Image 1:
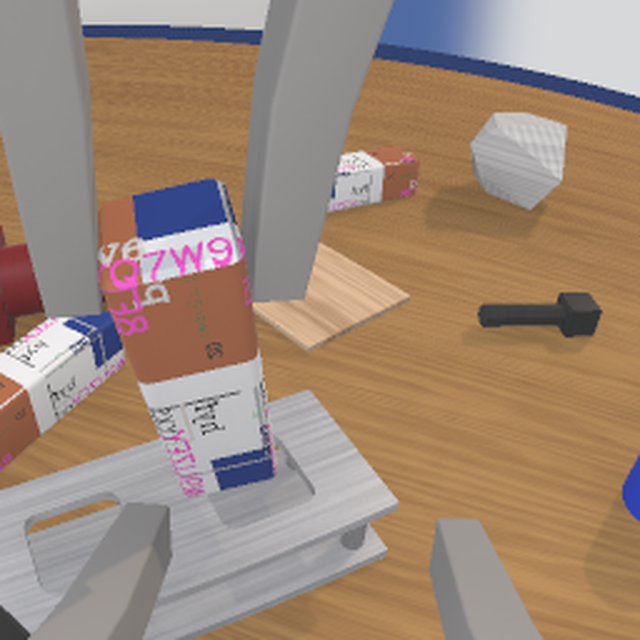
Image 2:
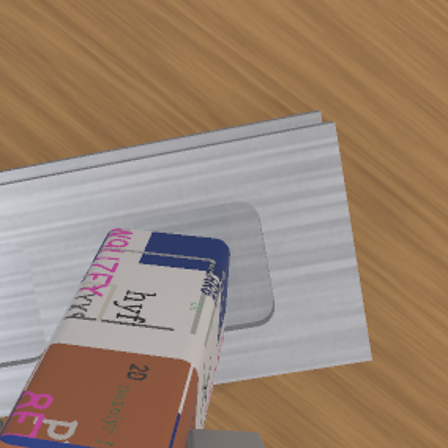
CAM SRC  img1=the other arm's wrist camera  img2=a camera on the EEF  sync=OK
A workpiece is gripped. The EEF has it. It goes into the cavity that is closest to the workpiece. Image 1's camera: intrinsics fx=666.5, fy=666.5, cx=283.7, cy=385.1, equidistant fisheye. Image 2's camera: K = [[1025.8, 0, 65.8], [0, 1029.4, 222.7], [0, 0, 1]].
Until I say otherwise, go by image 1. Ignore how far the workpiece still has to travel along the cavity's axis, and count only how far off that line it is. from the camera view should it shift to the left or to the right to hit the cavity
to the right
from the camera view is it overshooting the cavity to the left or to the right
to the left
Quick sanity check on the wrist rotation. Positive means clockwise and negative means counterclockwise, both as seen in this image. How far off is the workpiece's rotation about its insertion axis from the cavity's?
14°
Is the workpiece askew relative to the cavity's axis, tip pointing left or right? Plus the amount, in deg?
right, 6°
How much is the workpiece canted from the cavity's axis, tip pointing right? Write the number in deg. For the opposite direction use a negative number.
6
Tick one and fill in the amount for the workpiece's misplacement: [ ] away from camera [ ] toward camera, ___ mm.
Toward camera, 1 mm
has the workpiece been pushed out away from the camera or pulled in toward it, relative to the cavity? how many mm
pulled in toward the camera, 1 mm
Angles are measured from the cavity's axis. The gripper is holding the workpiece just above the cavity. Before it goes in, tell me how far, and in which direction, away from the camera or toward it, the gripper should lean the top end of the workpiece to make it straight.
12 degrees, away from the camera
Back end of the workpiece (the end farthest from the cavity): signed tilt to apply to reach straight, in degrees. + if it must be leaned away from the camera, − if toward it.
12°
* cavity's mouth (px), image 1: (253, 479)
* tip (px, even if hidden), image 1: (223, 449)
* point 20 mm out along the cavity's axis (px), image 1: (251, 404)
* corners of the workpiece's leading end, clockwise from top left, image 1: (176, 424), (256, 405), (274, 476), (188, 496)
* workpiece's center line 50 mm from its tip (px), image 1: (168, 242)
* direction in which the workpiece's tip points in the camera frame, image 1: [0.07, 0.59, 0.80]
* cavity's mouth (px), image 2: (202, 272)
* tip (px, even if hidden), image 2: (165, 287)
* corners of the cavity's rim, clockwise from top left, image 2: (126, 221), (256, 198), (277, 323), (150, 343)
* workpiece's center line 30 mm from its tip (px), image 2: (124, 400)
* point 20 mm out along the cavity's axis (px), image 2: (205, 310)
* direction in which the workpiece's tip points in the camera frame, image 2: [0.24, -0.37, 0.89]
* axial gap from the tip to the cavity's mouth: 10 mm
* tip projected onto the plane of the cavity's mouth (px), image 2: (166, 270)
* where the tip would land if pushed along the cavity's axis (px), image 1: (226, 483)
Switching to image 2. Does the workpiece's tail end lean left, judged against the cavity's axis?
yes
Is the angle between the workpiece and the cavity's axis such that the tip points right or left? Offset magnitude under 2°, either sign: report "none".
right
